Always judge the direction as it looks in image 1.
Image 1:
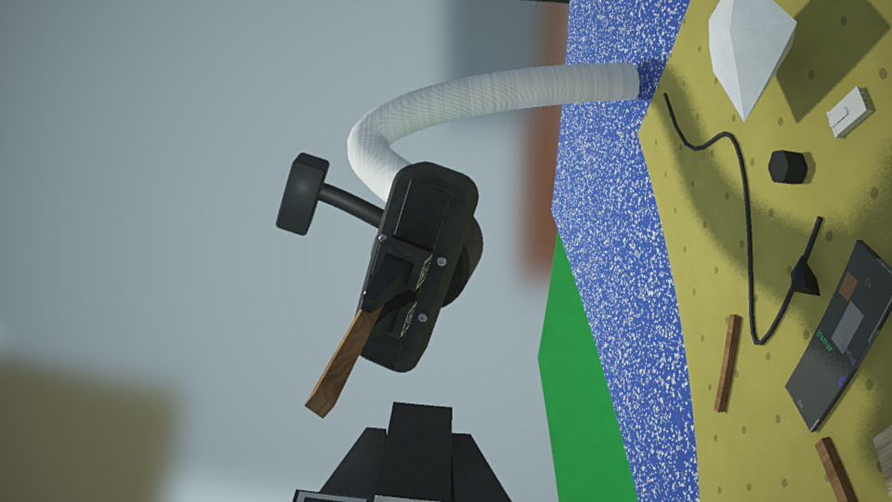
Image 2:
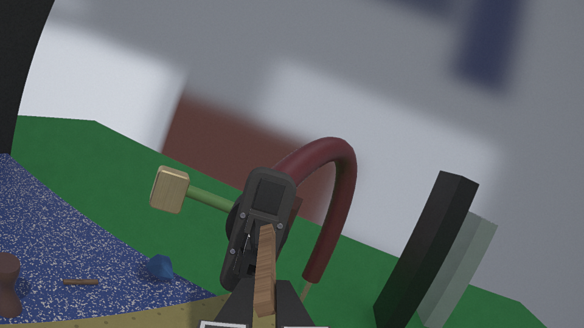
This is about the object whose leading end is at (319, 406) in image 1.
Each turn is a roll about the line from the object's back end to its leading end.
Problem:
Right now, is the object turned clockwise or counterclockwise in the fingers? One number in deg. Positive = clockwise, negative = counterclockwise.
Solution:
21
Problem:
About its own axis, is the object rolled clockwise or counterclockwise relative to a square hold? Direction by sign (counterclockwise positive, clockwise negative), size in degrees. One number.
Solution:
-21
